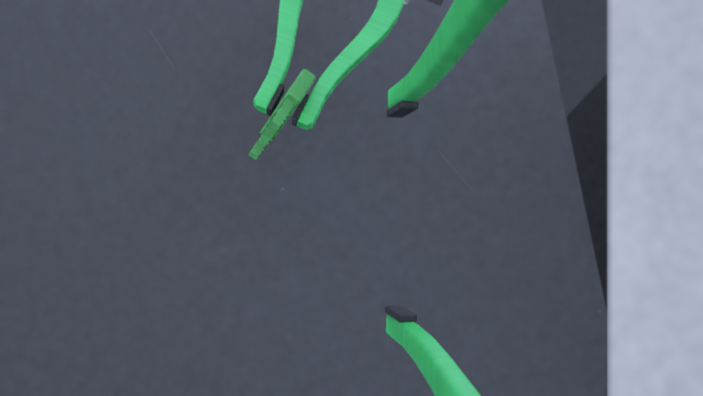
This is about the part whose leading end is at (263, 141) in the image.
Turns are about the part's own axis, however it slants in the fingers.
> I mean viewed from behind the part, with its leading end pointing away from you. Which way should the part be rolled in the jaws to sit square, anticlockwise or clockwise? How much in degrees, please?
clockwise, 18°
